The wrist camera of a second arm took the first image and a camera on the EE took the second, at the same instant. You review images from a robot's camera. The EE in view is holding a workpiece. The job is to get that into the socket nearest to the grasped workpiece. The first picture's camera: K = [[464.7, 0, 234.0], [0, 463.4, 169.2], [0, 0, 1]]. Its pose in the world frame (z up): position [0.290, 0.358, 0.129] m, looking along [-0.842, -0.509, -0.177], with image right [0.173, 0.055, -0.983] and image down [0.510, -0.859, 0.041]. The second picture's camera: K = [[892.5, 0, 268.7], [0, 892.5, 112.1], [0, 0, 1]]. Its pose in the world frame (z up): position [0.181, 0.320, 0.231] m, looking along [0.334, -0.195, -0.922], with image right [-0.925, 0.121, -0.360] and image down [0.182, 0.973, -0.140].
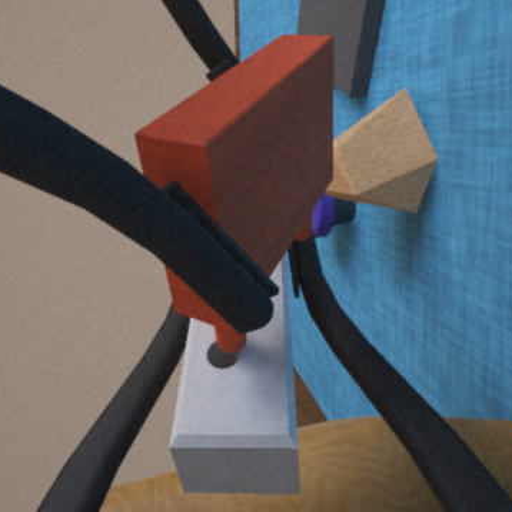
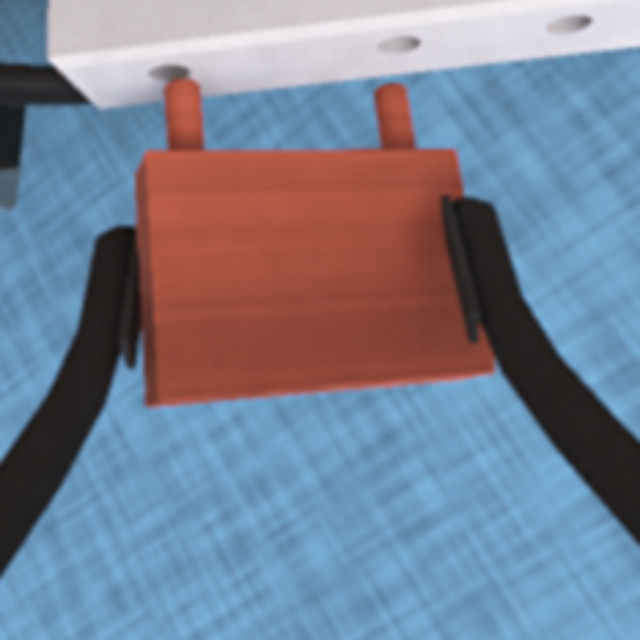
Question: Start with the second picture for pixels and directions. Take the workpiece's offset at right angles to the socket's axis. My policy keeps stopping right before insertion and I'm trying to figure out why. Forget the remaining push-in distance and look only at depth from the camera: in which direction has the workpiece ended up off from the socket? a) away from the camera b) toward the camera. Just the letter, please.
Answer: a
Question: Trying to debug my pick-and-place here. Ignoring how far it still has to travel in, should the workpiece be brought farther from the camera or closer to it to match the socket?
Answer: Closer
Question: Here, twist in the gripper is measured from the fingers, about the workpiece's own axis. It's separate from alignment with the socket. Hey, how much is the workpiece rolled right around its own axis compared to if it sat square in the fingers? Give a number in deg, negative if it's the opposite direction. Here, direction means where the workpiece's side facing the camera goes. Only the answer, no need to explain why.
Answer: 20.6
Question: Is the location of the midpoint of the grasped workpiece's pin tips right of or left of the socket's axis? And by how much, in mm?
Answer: right, 0.7 mm
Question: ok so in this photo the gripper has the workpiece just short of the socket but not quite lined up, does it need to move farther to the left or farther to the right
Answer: farther to the left
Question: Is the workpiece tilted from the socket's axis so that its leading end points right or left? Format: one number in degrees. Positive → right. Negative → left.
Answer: -2.0
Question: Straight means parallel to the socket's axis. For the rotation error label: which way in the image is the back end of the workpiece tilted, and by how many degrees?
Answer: Right, 2.0°
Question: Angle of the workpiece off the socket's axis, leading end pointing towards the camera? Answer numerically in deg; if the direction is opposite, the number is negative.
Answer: -0.3
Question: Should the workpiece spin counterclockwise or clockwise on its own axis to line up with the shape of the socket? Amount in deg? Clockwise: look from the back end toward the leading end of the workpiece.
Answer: counterclockwise, 25.2°
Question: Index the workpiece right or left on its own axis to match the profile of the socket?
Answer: left
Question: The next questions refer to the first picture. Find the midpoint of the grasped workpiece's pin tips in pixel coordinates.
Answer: [270, 281]
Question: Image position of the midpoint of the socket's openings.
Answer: [229, 284]
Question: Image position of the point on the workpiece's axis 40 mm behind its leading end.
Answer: [255, 99]
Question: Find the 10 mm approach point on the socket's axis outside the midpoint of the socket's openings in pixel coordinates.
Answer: [224, 248]
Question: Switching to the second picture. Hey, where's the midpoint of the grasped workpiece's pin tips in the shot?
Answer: [289, 85]
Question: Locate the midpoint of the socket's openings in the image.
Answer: [282, 59]
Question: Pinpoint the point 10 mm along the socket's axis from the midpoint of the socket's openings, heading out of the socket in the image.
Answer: [287, 125]
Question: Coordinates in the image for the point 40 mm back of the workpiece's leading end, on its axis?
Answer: [320, 357]
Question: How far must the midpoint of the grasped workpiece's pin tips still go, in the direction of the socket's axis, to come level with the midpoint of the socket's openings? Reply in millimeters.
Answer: 0.7 mm
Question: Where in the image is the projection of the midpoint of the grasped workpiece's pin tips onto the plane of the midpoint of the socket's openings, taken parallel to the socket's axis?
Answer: [288, 81]
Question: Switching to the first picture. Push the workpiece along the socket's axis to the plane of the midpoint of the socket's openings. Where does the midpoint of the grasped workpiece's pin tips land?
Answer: [270, 284]
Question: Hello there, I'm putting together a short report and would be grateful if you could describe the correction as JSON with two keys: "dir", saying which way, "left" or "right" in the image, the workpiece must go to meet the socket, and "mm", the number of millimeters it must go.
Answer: {"dir": "left", "mm": 8.5}
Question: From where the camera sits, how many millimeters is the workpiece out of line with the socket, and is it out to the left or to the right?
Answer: 8.5 mm, to the right
